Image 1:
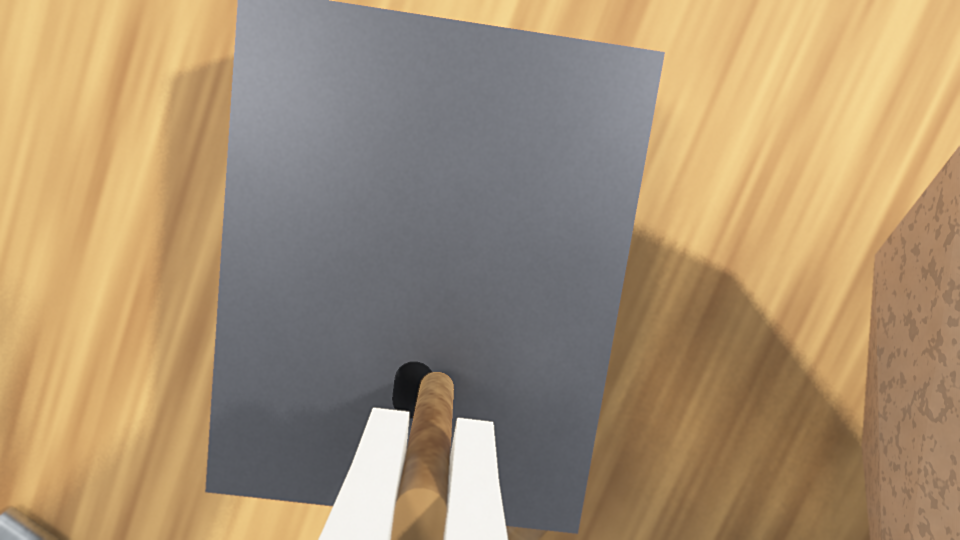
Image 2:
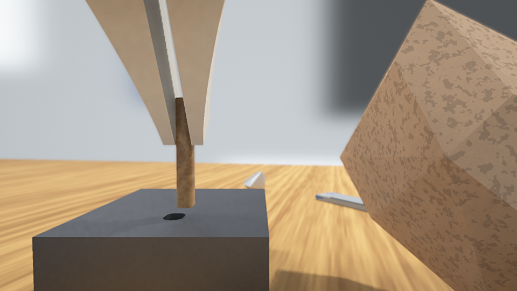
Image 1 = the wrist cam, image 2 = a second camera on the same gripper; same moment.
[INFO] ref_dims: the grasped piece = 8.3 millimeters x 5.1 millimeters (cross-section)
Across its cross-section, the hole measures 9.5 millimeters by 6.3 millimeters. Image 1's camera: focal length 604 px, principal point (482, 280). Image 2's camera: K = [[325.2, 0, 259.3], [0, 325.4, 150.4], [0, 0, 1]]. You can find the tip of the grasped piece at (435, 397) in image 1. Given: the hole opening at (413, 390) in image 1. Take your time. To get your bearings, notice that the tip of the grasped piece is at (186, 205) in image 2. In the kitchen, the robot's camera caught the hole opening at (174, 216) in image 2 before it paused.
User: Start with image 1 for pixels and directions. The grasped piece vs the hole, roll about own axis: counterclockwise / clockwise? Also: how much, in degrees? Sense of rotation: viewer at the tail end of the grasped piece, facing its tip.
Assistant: 0°
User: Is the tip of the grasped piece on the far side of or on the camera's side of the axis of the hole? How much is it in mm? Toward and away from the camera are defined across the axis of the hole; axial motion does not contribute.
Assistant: 1 mm to the camera's side
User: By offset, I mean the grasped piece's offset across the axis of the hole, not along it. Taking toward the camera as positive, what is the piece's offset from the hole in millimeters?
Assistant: 1 mm
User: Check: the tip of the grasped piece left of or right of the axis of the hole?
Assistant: right
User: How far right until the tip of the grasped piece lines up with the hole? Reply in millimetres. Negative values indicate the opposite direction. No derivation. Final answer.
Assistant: -4
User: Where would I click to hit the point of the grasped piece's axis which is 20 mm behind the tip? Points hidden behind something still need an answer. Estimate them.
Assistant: (427, 458)
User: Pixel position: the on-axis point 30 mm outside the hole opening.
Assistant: (389, 487)
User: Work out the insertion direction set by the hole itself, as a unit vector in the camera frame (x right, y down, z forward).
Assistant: [-0.03, -0.17, 0.98]
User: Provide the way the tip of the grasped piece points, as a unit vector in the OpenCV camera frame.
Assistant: [-0.03, -0.17, 0.98]
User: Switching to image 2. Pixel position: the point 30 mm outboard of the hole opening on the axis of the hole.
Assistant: (173, 123)
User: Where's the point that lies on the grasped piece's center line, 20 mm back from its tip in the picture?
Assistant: (185, 143)
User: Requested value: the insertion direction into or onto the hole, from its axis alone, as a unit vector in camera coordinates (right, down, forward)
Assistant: [0.00, 1.00, 0.05]
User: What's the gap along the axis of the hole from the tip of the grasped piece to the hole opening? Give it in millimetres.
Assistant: 3 mm
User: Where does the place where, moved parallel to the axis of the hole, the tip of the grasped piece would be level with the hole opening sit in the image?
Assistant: (186, 216)
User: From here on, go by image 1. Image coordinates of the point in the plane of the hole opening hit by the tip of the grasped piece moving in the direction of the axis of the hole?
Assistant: (436, 389)
